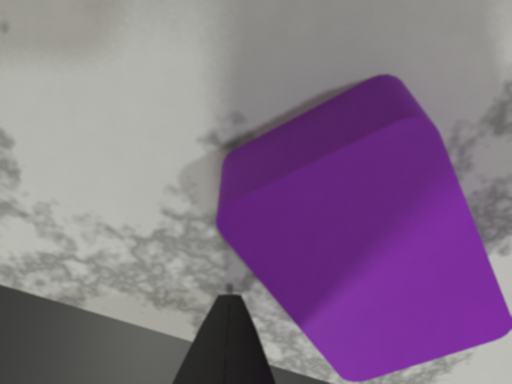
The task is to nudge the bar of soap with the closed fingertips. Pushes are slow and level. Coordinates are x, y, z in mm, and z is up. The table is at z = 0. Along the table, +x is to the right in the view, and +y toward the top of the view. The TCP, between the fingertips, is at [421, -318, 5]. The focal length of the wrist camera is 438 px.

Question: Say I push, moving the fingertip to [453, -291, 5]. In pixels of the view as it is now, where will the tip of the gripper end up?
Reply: [339, 240]

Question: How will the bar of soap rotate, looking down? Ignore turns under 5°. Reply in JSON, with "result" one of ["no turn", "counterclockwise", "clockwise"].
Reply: {"result": "no turn"}
